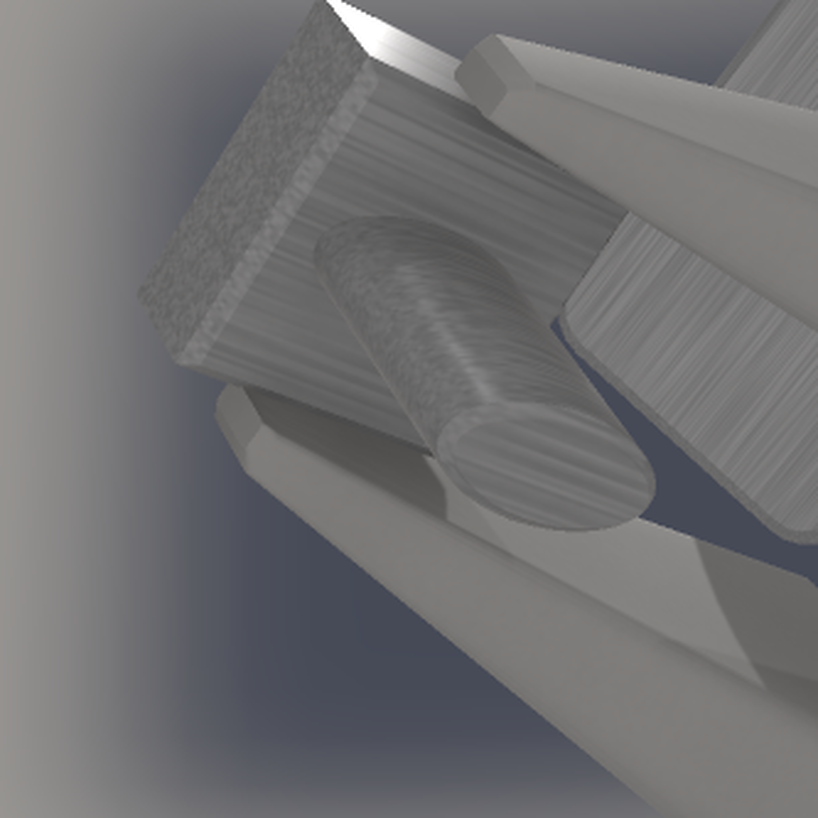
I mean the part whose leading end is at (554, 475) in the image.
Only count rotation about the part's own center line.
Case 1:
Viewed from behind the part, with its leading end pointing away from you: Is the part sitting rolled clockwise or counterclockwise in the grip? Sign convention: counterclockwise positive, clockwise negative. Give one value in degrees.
-4
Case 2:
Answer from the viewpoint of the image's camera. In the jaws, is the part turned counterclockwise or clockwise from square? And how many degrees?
Counterclockwise, 4°
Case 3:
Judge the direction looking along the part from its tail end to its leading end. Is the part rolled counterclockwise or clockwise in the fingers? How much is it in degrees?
Clockwise, 4°
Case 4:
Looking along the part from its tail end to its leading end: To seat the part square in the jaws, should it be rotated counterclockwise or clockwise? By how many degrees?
Counterclockwise, 4°
